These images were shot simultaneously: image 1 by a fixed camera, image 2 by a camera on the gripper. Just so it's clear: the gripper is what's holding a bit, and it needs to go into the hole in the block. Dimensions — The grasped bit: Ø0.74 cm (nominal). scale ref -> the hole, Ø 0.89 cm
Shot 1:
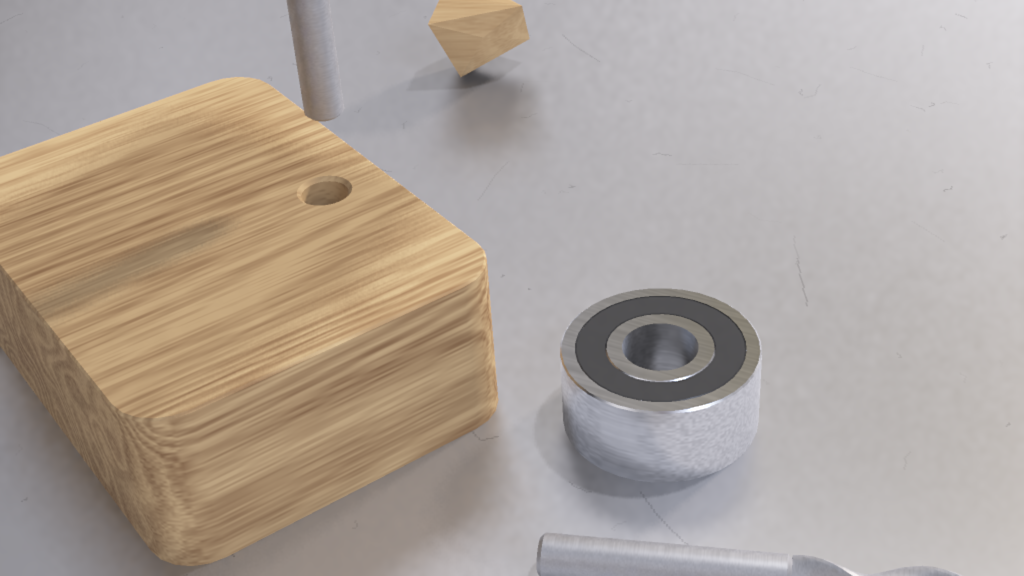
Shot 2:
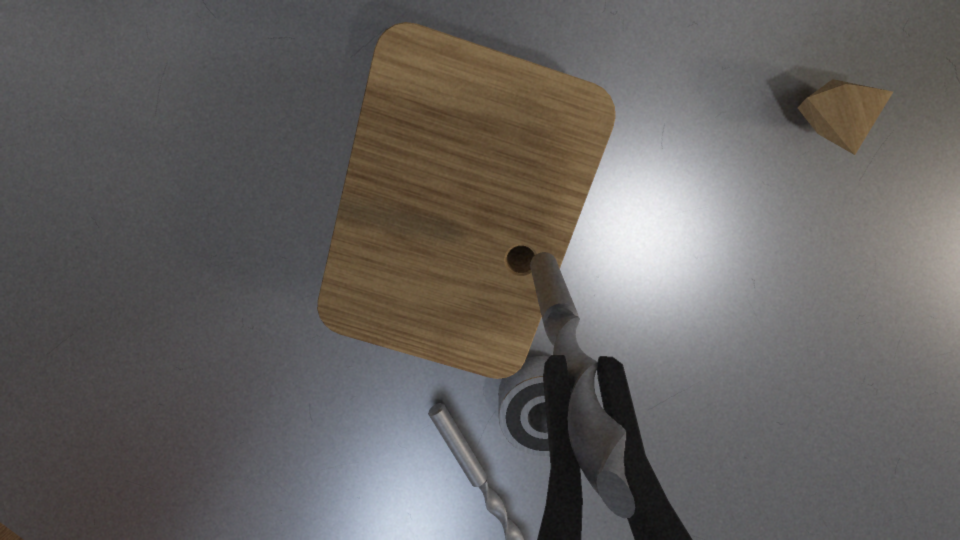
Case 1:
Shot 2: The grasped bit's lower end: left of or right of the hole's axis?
right
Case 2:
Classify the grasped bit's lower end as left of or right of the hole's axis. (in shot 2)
right
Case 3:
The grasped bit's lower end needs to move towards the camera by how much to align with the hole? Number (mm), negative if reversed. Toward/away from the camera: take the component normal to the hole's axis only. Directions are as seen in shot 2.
-1.2
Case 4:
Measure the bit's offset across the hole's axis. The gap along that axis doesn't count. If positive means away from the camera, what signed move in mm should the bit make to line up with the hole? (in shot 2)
+1.2 mm
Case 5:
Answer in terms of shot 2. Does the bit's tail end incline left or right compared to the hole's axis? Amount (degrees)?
0 degrees
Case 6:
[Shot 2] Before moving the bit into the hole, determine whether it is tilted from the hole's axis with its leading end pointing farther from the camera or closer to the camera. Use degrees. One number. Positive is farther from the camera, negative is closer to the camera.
0
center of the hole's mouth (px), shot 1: [324, 190]
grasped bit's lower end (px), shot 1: [324, 113]
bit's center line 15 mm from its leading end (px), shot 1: [313, 40]
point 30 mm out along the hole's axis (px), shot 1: [302, 45]
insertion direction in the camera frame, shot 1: [0.06, 0.81, 0.59]
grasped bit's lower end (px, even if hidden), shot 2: [543, 264]
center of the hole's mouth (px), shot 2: [521, 260]
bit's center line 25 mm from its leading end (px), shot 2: [553, 295]
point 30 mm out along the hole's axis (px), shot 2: [527, 294]
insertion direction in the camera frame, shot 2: [0.03, -0.31, 0.95]
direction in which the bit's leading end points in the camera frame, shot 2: [0.03, -0.31, 0.95]
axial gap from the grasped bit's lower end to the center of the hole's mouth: 12.9 mm
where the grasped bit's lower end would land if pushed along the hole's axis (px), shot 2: [539, 251]
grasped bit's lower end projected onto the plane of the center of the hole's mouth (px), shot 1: [333, 173]
